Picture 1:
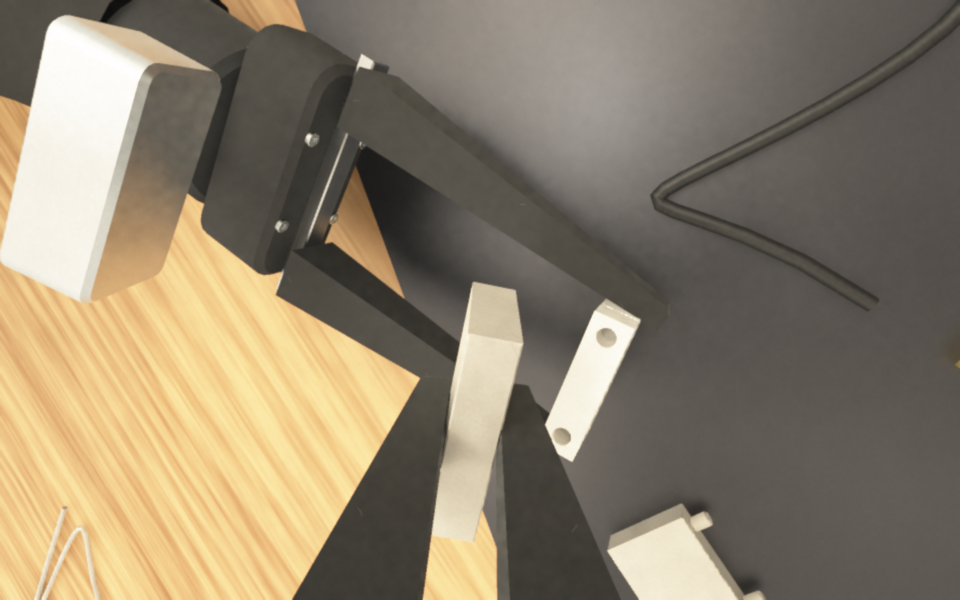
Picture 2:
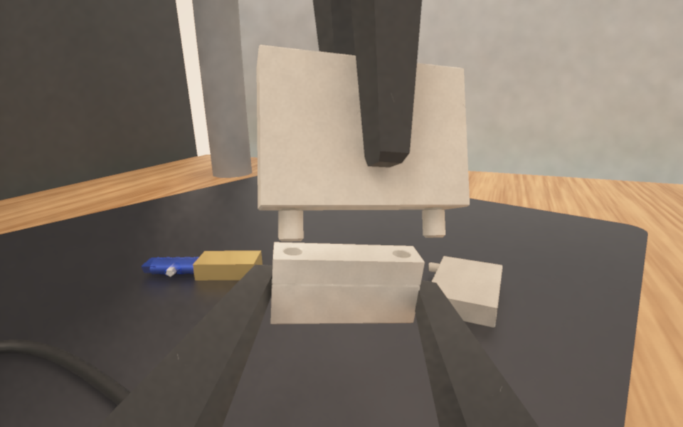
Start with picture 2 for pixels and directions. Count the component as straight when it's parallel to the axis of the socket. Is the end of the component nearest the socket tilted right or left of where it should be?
right
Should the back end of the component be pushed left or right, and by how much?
Right, 8.2°
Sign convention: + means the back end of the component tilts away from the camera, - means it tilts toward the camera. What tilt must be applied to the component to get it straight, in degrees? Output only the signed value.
-22.8
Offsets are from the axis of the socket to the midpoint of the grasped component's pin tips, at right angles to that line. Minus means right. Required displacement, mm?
4.6 mm
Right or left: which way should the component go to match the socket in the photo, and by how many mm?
Left, 4.6 mm
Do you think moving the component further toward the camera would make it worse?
Yes
